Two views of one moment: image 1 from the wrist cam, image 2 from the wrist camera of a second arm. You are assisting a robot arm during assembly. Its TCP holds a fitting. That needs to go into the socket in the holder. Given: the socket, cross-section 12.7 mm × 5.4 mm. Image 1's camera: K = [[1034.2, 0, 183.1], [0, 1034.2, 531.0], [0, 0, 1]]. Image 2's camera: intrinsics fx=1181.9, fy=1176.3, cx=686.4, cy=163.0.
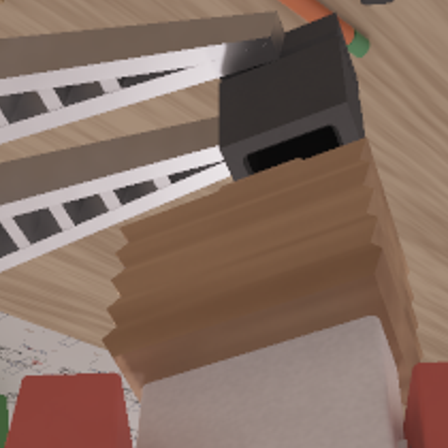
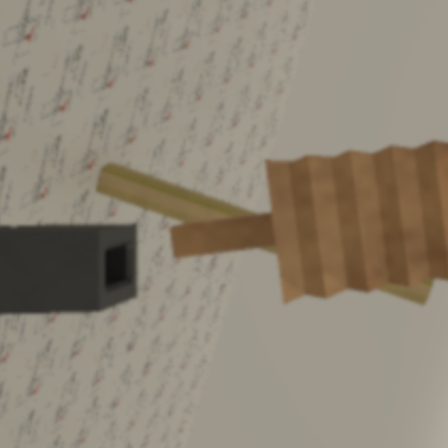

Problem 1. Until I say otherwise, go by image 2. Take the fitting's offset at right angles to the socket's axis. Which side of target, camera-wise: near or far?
Near.
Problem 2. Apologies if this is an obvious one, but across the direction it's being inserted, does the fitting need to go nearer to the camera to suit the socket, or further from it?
further
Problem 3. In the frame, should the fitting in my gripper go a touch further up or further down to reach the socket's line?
down
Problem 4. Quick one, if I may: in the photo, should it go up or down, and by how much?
Down, 3.5 mm
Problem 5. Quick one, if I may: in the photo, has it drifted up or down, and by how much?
Up, 3.5 mm
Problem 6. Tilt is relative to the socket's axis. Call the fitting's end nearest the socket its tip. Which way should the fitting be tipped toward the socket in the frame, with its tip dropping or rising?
rising
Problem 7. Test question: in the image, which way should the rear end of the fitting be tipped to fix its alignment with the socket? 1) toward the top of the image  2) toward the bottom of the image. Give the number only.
2
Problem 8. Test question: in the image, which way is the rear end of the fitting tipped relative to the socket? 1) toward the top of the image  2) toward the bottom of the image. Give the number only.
1
